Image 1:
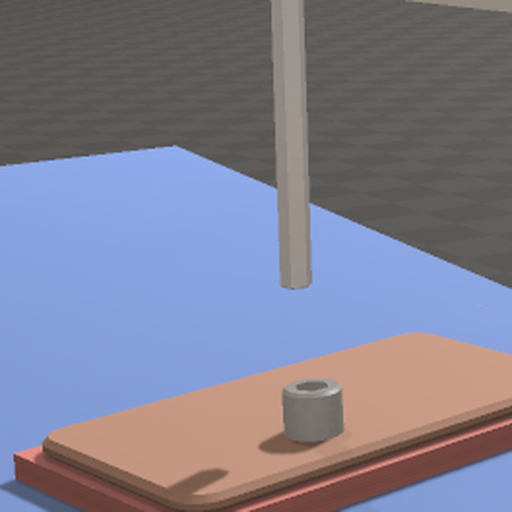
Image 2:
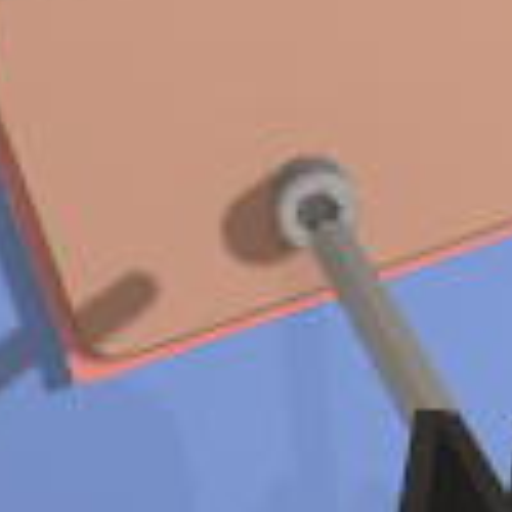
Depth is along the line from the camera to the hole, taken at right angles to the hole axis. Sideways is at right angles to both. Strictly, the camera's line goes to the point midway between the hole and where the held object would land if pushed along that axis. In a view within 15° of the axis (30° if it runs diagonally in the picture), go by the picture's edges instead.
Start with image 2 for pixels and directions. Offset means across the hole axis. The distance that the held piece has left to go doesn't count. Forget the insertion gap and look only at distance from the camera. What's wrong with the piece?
Too close to the camera.

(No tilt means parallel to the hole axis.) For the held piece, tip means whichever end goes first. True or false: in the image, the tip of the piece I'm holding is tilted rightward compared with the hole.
False
